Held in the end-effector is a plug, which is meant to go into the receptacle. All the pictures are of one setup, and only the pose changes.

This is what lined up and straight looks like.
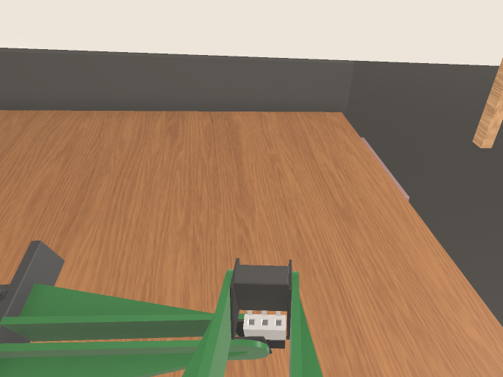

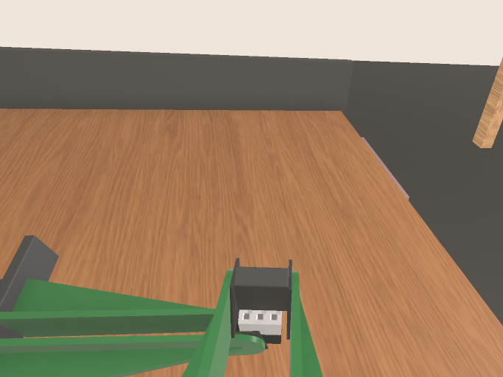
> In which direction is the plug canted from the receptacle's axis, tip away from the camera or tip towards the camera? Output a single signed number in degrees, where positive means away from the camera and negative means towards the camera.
+2

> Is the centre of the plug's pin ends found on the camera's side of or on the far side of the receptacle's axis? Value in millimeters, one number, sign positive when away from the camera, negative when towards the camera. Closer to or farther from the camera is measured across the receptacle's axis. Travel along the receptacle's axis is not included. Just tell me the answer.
-0.3

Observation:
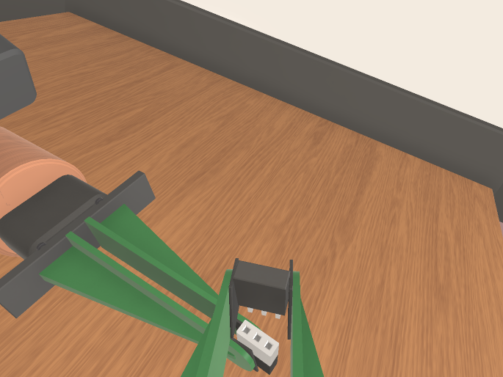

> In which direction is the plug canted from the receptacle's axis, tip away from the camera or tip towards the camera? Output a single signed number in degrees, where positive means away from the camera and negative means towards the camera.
+2

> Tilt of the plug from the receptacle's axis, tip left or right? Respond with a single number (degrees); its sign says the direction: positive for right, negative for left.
+2

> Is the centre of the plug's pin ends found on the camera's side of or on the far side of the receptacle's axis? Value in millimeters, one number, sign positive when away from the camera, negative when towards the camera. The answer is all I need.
+4.5
